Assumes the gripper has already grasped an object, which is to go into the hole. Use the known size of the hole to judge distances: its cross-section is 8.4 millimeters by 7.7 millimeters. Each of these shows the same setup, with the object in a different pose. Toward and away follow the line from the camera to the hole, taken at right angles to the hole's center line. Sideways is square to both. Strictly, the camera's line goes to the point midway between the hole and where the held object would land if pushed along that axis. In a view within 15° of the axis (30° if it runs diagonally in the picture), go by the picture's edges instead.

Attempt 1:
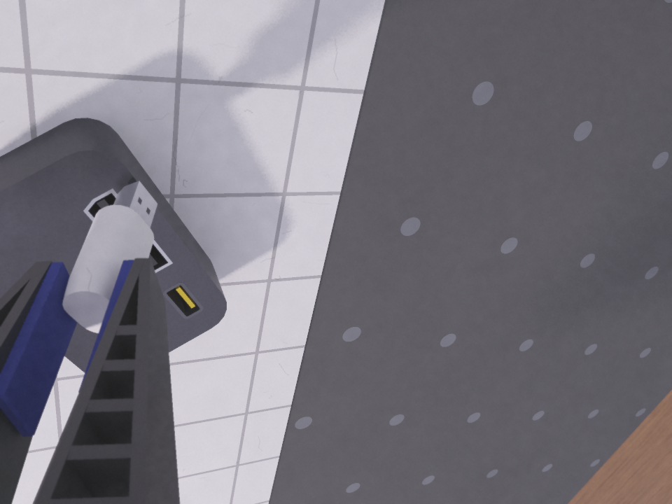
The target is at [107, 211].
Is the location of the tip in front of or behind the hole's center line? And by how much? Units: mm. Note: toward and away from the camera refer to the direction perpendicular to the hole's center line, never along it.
in front, 5.1 mm
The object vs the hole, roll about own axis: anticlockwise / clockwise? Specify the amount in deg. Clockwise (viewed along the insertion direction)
anticlockwise, 3°
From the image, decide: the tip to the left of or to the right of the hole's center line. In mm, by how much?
right, 7.7 mm
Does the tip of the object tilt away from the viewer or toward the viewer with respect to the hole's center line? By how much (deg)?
toward, 7°
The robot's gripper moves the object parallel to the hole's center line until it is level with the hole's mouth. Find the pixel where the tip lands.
[135, 190]
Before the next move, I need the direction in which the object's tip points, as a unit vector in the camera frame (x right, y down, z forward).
[-0.02, -0.69, 0.72]

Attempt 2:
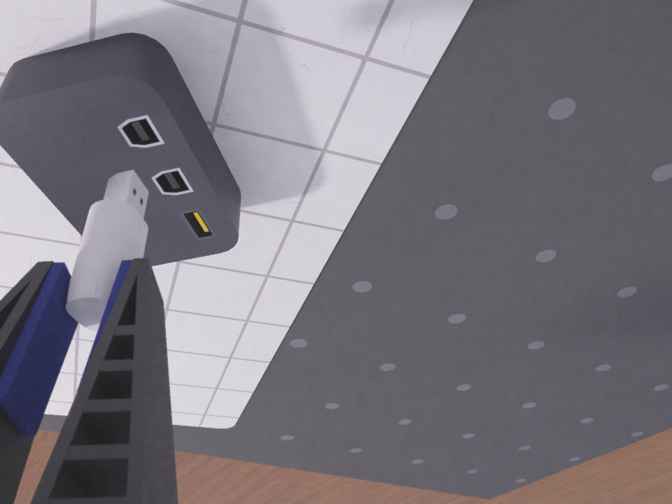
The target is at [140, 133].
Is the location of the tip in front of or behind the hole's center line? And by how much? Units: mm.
in front, 0.1 mm
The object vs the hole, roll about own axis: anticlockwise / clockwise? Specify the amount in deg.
0°
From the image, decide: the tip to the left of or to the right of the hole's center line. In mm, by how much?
left, 0.1 mm
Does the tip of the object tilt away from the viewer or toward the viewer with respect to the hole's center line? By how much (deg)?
0°
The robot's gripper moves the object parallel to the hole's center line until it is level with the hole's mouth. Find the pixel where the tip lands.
[139, 132]
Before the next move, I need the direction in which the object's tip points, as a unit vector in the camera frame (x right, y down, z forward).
[-0.06, -0.78, 0.62]
